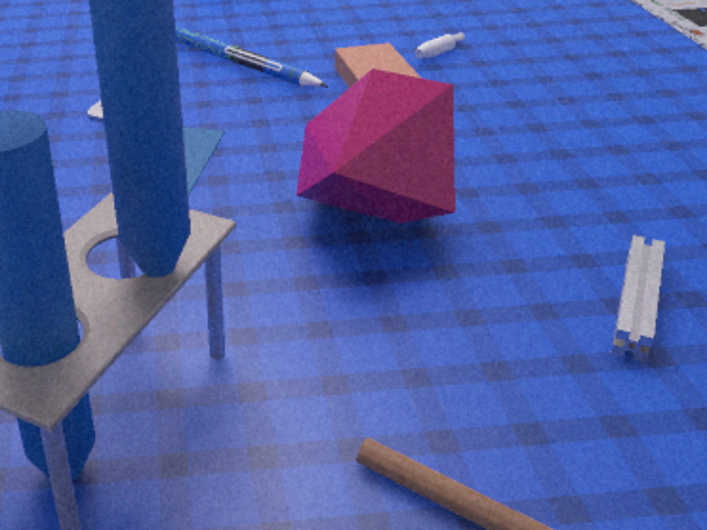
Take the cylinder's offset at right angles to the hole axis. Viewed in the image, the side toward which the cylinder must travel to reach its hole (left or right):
Left

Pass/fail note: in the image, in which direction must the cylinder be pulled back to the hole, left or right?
Left

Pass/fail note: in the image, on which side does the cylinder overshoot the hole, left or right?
Right

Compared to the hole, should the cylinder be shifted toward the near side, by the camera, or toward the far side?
Toward the far side, 9.2 mm.
